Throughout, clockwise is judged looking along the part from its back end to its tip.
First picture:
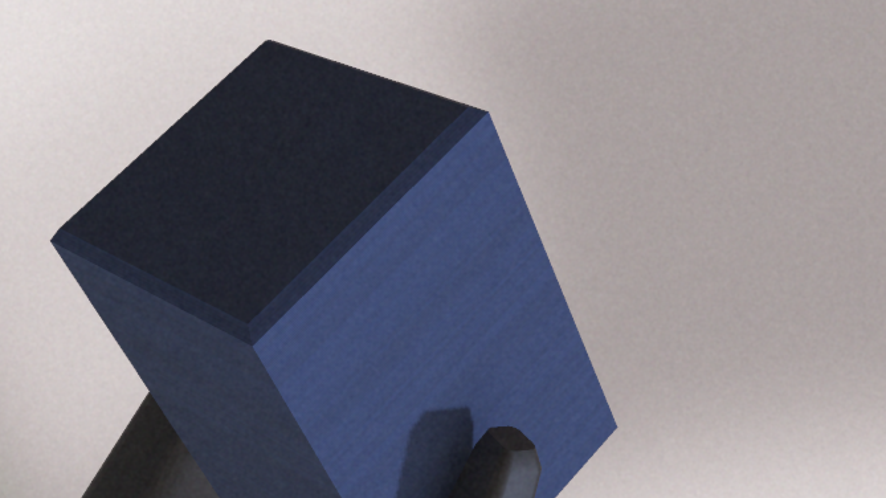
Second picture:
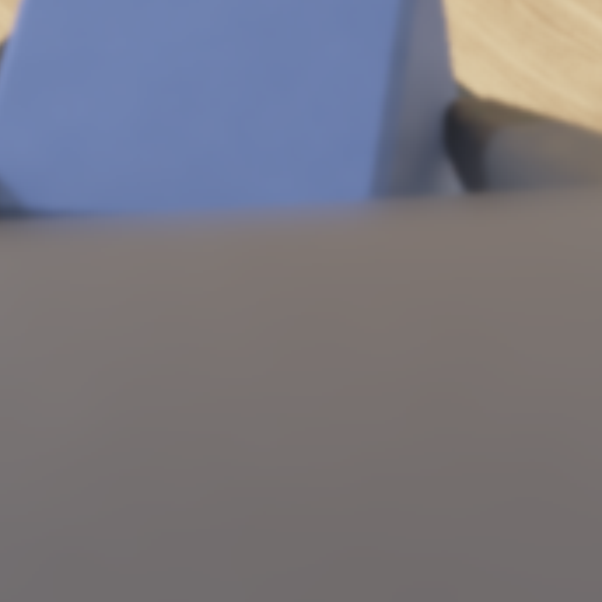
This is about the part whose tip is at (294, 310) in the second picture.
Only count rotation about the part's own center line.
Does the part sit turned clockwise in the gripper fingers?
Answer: yes
